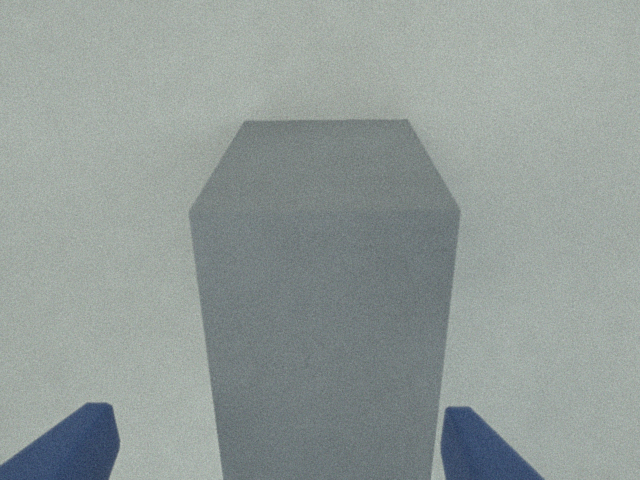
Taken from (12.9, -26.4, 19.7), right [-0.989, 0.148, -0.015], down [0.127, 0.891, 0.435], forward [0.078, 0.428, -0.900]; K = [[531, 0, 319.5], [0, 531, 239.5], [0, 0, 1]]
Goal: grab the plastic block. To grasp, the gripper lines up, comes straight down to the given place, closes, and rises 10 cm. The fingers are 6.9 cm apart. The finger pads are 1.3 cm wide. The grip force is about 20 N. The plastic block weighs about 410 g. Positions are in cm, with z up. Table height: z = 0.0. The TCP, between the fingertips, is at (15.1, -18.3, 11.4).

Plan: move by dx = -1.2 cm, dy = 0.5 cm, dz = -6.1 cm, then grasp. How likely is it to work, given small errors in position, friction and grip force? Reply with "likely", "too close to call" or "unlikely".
too close to call
